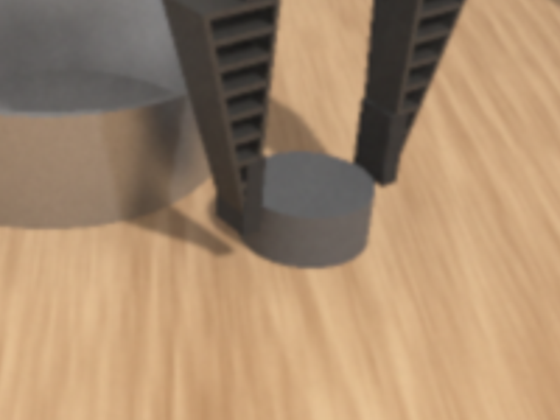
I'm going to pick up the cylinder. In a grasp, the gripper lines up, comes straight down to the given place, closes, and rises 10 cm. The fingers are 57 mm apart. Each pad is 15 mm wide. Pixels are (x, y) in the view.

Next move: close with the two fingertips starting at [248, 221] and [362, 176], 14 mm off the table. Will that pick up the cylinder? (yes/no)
yes
